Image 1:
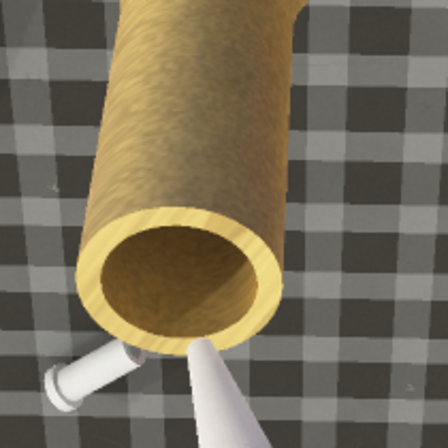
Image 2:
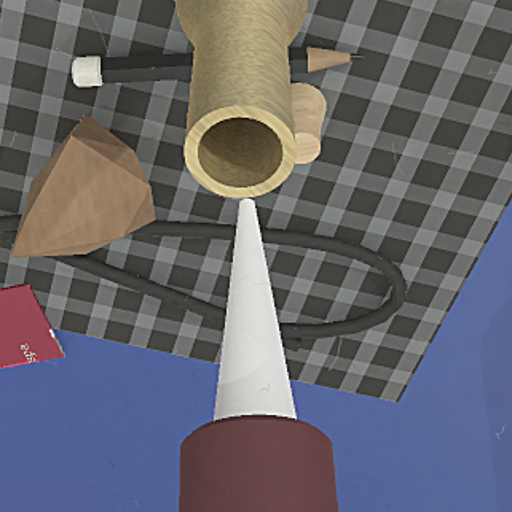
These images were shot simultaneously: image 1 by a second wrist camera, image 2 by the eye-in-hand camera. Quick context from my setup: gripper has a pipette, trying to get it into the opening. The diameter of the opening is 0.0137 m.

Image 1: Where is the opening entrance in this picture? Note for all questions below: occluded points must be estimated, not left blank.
[179, 283]
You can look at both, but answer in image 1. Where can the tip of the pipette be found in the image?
[200, 348]
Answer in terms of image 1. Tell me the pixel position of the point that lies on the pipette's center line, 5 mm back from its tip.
[213, 389]
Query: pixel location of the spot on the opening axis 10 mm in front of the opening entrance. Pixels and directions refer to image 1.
[169, 370]
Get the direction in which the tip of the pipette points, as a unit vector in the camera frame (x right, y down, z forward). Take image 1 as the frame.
[-0.27, -0.45, 0.85]
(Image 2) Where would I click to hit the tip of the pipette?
[247, 203]
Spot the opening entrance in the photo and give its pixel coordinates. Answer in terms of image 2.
[240, 153]
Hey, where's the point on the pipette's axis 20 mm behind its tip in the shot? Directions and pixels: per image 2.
[251, 321]
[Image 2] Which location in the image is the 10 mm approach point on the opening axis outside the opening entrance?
[239, 190]
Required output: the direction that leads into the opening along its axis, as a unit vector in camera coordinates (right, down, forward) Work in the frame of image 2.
[0.04, -0.51, 0.86]
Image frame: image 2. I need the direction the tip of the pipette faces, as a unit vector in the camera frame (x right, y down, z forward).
[0.00, -0.75, 0.66]
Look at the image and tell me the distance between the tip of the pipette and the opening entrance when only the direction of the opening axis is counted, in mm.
9.3
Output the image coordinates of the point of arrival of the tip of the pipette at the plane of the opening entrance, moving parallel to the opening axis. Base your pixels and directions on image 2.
[246, 168]
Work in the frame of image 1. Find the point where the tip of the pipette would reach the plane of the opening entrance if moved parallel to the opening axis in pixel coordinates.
[207, 268]
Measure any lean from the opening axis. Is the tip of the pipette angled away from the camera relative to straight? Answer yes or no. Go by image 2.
no
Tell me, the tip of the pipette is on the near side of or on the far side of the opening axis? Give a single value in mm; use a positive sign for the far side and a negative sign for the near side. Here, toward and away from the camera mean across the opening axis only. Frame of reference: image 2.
2.9
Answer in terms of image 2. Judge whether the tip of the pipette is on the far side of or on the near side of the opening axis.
far side
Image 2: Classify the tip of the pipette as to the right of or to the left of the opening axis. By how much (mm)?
1.1 mm right
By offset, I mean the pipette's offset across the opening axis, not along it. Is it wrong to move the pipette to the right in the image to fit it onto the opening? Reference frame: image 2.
Yes
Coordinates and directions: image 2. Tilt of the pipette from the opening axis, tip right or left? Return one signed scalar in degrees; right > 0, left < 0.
-2
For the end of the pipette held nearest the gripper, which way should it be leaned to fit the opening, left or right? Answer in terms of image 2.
left
